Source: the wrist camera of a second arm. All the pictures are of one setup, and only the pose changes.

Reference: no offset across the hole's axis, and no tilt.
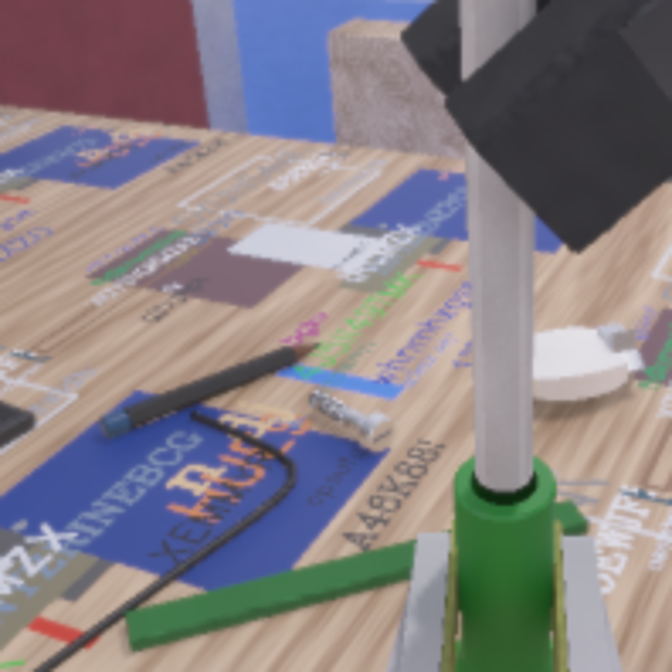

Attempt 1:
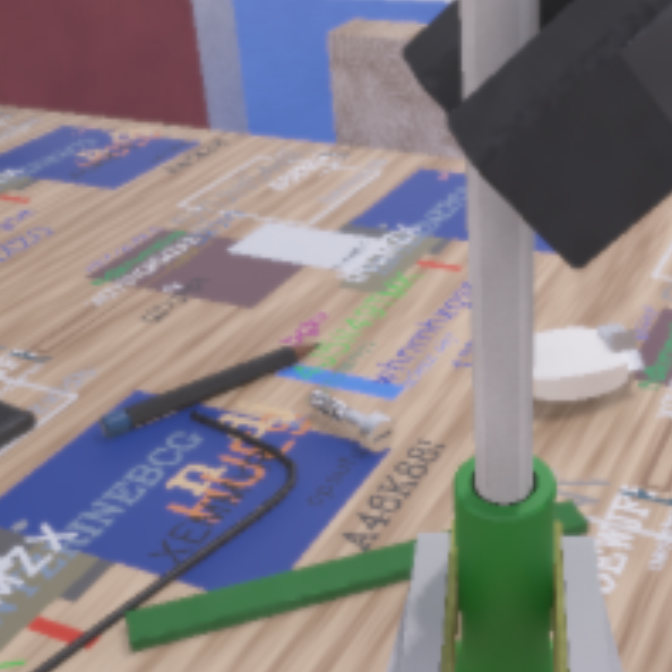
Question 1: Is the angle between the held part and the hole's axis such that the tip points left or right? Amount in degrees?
Left, 0.1 degrees

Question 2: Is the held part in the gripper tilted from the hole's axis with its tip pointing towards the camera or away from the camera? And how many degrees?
Towards, 0.1 degrees
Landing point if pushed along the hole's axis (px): (504, 484)

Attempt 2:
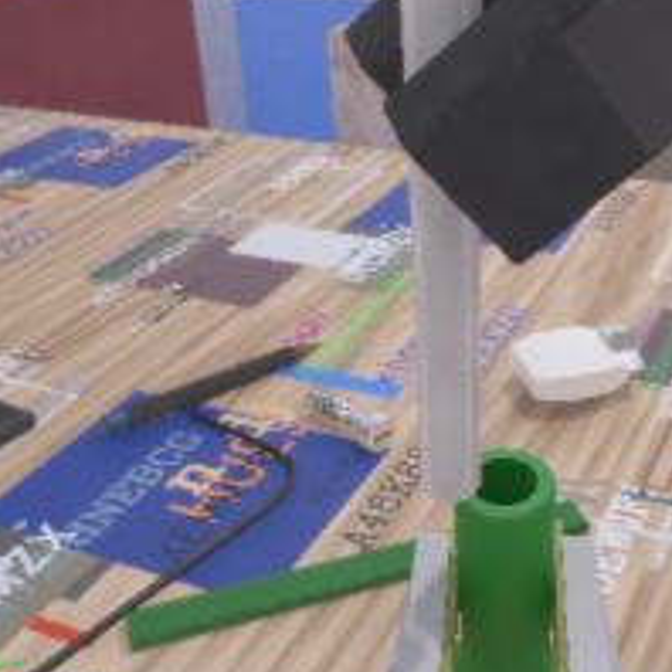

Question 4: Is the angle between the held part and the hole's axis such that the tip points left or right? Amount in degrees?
Left, 1.4 degrees

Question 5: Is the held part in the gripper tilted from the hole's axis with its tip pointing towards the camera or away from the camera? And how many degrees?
Away, 0.7 degrees
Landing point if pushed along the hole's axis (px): (451, 501)

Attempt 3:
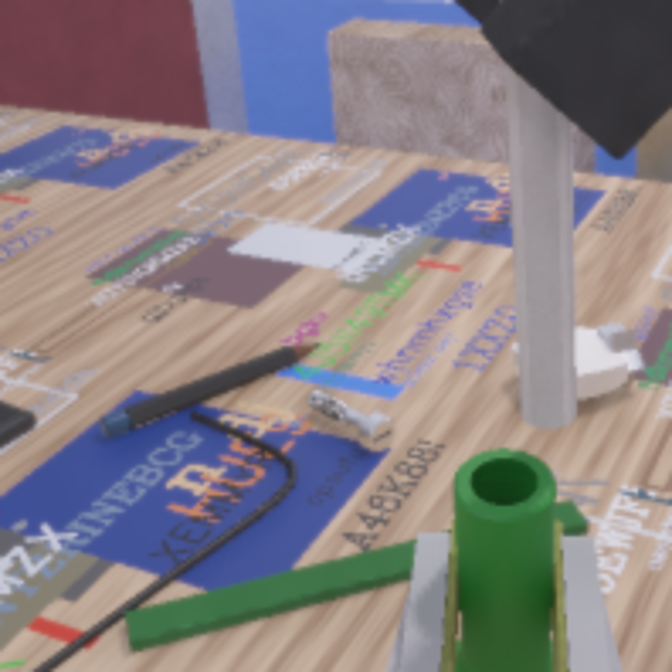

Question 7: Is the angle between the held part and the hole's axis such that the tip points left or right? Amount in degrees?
Right, 2.4 degrees

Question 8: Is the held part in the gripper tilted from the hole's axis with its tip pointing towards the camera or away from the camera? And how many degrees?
Towards, 4.7 degrees
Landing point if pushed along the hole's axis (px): (548, 443)

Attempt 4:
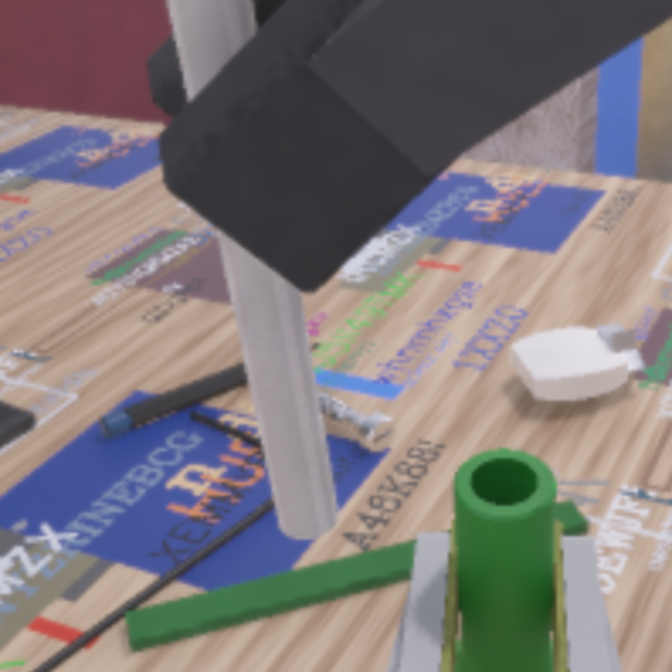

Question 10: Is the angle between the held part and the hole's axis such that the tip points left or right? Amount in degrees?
Right, 1.3 degrees

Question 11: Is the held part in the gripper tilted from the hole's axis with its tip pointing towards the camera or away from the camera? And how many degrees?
Towards, 1.6 degrees
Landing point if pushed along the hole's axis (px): (311, 535)
